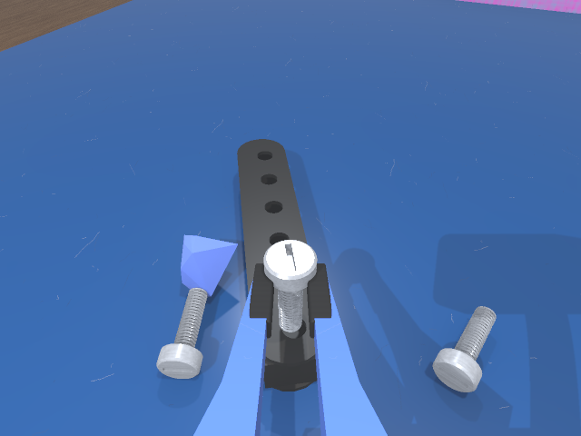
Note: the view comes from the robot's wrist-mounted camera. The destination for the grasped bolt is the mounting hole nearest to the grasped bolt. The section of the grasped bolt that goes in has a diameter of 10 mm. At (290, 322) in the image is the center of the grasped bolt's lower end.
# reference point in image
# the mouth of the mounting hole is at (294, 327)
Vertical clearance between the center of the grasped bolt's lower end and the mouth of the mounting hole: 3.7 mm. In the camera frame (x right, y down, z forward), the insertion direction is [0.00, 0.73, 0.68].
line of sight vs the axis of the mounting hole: 31 deg
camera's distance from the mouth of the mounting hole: 17.6 cm
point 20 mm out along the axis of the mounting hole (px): (294, 299)
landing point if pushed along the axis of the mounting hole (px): (290, 327)
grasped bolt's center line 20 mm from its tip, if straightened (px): (290, 294)

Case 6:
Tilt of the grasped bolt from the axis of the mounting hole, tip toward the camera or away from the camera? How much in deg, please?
1 deg toward
